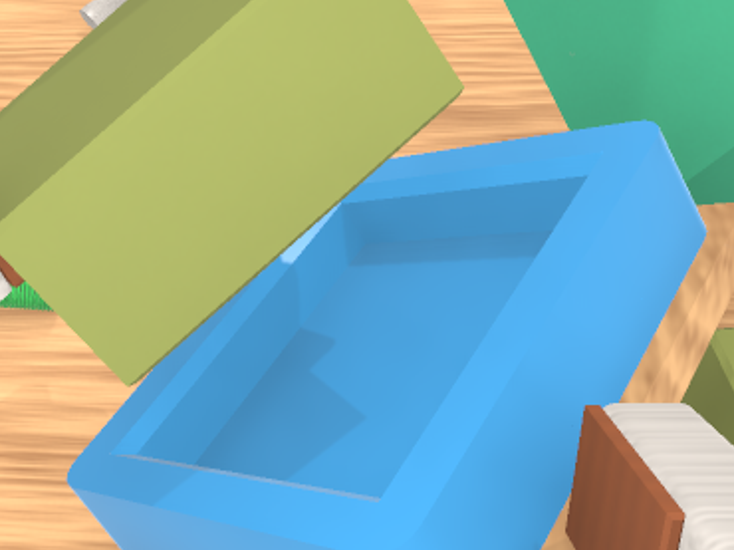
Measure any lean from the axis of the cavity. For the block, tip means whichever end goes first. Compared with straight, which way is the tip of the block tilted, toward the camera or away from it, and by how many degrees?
Away from the camera, 4°

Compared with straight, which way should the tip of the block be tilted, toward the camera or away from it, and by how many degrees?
Toward the camera, 4°

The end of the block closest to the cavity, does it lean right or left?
It leans right.

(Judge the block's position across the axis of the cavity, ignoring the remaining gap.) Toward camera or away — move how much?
4.8 mm toward the camera.

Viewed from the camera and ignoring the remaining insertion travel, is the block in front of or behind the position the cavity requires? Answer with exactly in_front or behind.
behind

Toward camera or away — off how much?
4.8 mm away from the camera.

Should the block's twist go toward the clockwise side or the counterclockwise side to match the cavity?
counterclockwise

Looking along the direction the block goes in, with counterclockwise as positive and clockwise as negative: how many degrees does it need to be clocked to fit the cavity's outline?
29°

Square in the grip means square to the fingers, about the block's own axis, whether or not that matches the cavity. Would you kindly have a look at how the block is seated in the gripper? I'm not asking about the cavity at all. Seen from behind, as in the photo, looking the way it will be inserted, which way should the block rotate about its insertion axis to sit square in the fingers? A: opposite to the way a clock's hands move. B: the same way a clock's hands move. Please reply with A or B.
A

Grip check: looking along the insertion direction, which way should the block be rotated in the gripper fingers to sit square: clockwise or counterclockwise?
Counterclockwise

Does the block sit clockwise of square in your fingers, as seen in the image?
Yes

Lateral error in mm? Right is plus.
-3.7 mm

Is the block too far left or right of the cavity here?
left

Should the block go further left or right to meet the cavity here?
right
